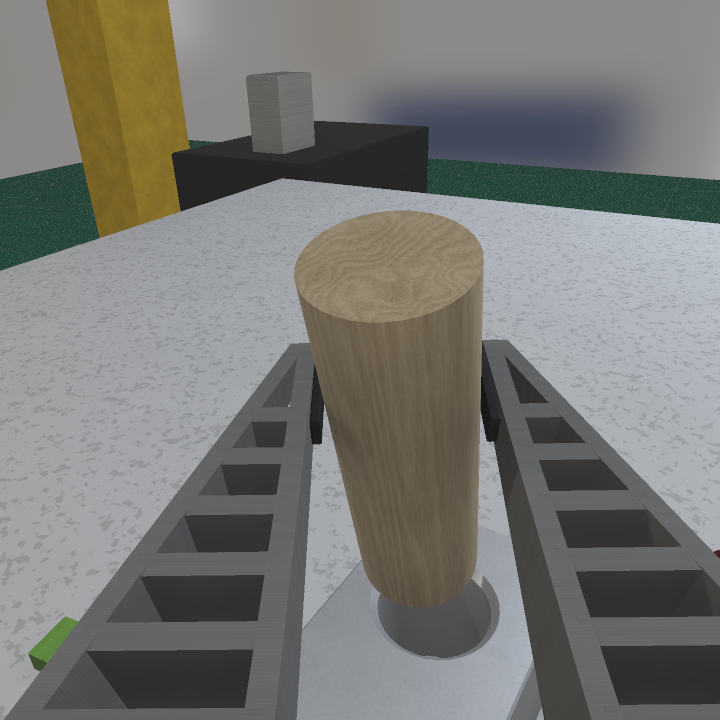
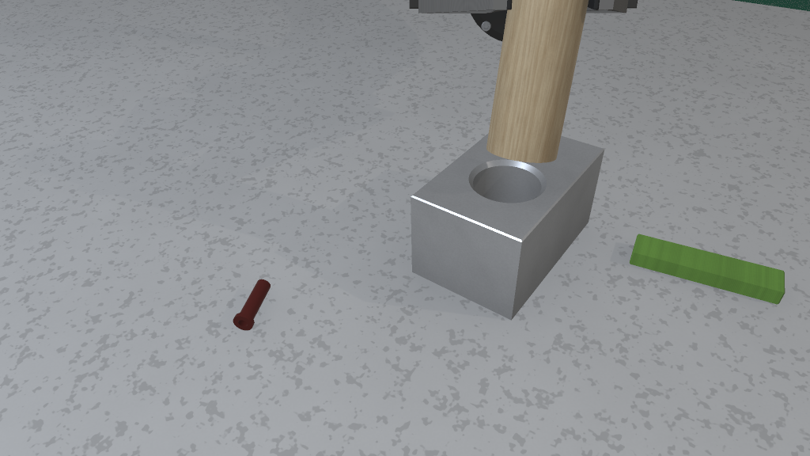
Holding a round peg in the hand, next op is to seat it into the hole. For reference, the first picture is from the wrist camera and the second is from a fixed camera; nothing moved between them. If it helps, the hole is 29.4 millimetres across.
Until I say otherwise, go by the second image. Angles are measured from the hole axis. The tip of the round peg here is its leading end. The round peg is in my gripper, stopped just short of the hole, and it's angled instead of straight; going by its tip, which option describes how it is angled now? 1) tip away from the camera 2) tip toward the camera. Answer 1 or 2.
2
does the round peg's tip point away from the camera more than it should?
no
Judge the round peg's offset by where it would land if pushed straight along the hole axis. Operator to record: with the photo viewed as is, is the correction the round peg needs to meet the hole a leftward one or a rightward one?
Leftward
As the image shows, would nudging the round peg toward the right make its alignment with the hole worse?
Yes
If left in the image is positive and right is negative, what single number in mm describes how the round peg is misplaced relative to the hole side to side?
-4.4 mm
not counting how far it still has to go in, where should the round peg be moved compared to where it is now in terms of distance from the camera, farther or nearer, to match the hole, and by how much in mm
farther, 1.9 mm
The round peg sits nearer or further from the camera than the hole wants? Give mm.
Nearer, 1.9 mm.
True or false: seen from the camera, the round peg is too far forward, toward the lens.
True
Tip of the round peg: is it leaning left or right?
Left.
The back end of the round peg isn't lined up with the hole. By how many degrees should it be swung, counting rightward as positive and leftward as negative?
-3°
